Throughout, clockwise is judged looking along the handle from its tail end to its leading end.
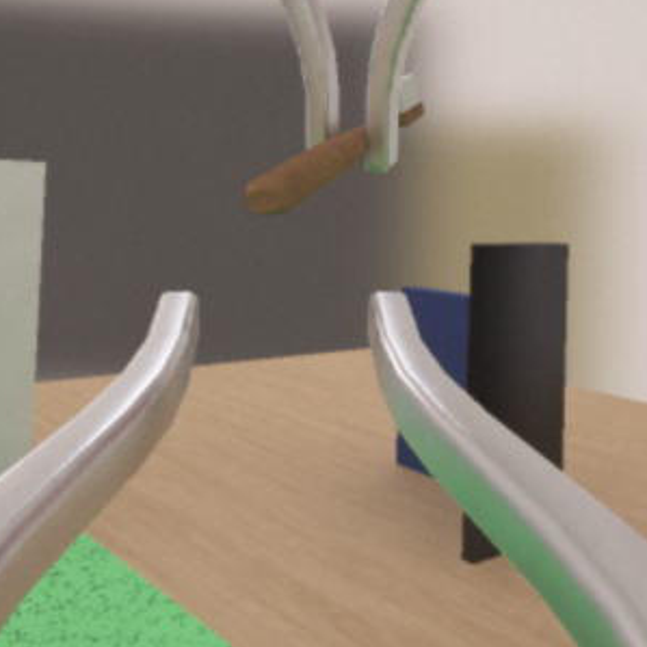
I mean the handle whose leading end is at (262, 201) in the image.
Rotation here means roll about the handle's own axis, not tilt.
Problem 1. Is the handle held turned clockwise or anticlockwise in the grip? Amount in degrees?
9° clockwise
